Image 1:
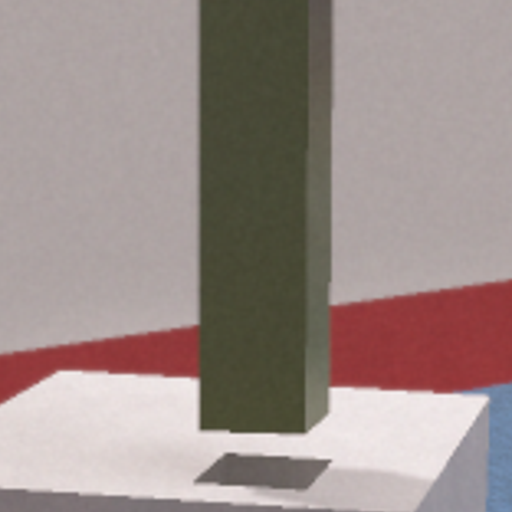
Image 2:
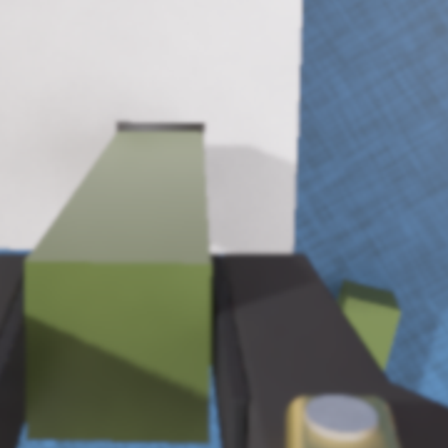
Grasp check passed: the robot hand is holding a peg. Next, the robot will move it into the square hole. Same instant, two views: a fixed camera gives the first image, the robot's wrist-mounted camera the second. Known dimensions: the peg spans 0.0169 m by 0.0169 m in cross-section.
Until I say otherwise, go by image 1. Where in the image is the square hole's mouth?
(264, 471)
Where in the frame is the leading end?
(265, 422)
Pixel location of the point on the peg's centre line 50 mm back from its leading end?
(267, 109)
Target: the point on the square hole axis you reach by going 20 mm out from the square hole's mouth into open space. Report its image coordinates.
(266, 349)
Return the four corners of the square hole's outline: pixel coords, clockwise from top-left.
(191, 483), (225, 452), (333, 459), (306, 490)
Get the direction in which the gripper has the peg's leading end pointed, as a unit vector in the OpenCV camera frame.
[-0.02, 1.00, 0.09]
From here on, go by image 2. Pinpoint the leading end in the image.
(159, 175)
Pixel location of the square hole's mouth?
(160, 165)
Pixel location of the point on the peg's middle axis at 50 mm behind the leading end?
(143, 242)
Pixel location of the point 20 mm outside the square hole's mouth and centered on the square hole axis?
(158, 189)
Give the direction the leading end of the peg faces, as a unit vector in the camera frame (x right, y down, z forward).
[0.04, -0.08, 1.00]
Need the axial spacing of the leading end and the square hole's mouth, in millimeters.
8 mm
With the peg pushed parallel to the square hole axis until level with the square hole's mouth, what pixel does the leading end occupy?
(160, 166)
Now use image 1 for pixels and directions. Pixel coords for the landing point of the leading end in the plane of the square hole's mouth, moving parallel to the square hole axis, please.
(264, 471)
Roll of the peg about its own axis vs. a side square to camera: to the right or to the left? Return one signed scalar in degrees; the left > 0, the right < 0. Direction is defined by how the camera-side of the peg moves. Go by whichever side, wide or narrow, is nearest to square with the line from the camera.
14.4
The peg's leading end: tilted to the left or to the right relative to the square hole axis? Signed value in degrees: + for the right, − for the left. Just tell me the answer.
0.7
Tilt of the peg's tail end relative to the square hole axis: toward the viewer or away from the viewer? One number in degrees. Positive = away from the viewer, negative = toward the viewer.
2.9
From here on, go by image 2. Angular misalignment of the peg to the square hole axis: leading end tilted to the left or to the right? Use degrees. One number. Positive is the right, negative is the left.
1.4
